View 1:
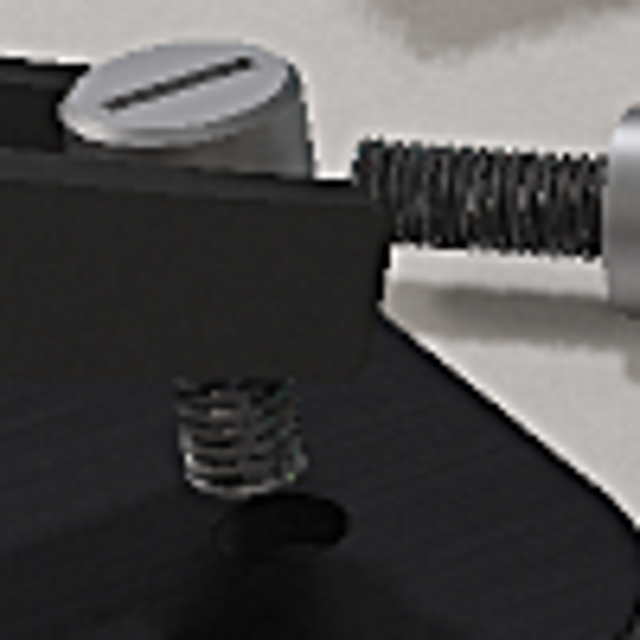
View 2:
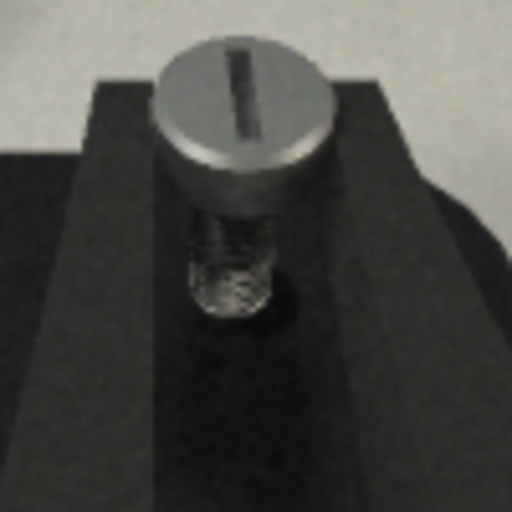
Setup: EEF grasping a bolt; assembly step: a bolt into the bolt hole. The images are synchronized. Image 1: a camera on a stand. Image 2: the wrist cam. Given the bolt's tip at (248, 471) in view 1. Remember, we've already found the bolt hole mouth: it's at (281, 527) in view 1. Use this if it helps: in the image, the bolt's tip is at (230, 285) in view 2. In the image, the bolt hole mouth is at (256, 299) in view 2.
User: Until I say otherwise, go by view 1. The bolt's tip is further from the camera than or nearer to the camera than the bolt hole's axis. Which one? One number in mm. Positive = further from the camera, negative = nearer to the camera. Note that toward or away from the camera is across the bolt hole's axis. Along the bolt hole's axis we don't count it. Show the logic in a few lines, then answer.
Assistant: View 1: bottom at (248, 471), bolt hole at (281, 527)
View 2: bottom at (230, 285), bolt hole at (256, 299)
Let g be the gap along the axis, d the offset away from view 1's camera, and s the offset to the right in view 1
s ≈ -1.6 mm
In view 1 it looks 3.9 mm out along the axis: 0.86 g + 0.51 d = 3.9
In view 2 it looks -2.8 mm across the axis (right is positive): -0.99 d + 0.12 s = -2.8
Solving: g = 3.0 mm, d = 2.6 mm
=> 2.6
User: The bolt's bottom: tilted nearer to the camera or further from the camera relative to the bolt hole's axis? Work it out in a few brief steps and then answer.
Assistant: Bottom at (248, 471)
20 mm back along its center line: (198, 190)
If it were straight, that would be at (211, 199)
The difference has a component of 10.8 px further from the camera
At about 7.43 px/mm, that's 10.8 / 7.43 = 1.5 mm
Its tail end leans asin(1.5 / 20) = 4° that way, so its bottom points nearer to the camera
=> Nearer
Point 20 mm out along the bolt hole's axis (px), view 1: (245, 257)
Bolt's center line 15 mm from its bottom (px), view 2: (237, 188)
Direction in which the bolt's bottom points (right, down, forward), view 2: [0.00, 0.66, 0.75]
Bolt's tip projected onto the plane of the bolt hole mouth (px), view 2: (226, 303)
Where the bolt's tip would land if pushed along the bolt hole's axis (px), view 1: (253, 510)
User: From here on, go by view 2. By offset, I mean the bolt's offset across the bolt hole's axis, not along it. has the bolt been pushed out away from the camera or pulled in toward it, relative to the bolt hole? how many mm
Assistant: pulled in toward the camera, 1.3 mm
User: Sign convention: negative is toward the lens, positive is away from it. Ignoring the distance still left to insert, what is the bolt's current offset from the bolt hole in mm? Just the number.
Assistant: -1.3
